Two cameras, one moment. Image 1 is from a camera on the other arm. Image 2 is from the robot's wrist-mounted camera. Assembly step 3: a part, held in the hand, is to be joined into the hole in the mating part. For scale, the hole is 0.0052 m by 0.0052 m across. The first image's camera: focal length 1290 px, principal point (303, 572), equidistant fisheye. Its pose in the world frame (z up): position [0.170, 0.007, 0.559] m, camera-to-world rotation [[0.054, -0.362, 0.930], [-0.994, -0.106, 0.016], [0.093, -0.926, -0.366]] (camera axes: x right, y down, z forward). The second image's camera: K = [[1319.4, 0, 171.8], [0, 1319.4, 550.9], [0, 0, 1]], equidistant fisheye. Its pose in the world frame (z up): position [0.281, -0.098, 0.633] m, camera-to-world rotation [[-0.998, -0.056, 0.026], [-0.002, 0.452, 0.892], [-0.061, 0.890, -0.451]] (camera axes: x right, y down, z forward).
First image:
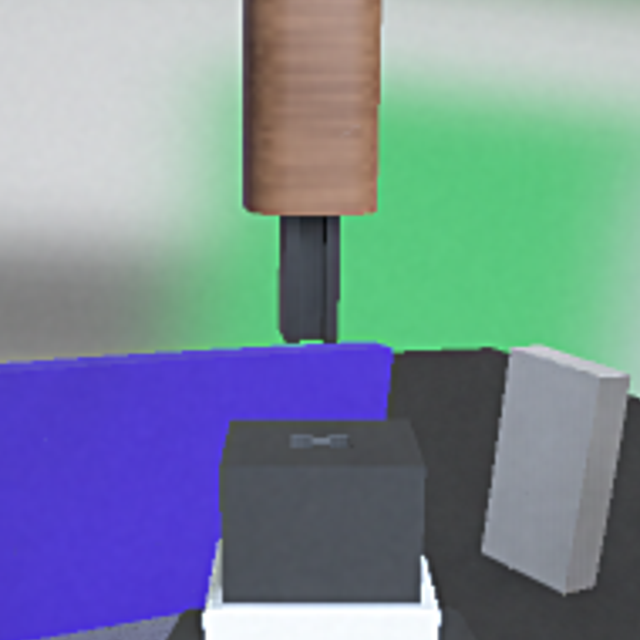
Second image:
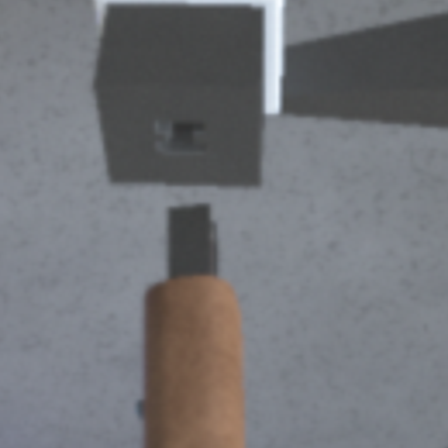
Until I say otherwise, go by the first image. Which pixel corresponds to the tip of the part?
(307, 337)

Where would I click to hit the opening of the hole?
(320, 441)

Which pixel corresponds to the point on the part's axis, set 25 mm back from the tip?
(311, 58)

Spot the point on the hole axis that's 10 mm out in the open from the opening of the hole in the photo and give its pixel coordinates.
(321, 335)

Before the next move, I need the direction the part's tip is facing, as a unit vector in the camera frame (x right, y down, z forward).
[-0.01, 0.91, 0.42]

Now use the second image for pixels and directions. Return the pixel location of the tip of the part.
(192, 217)

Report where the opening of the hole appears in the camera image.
(180, 137)

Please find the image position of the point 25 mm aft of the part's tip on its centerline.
(194, 418)

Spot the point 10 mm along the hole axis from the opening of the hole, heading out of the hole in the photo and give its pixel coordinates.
(173, 208)

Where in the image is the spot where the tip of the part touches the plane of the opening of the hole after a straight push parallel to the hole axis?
(199, 145)

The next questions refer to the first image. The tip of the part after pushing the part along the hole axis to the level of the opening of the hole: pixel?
(307, 446)

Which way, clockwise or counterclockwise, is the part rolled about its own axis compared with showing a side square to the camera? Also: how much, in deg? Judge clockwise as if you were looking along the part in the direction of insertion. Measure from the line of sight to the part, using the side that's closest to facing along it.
Hard to tell from this view: somewhere between 18.0 degrees clockwise and 12.0 degrees counterclockwise. A closer look or another angle would help.

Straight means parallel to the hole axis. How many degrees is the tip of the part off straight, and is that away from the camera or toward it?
4.9°, away from the camera

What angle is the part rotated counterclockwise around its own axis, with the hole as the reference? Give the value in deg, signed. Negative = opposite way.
+7.9

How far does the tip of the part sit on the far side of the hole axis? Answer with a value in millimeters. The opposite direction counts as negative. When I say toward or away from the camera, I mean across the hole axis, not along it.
-2
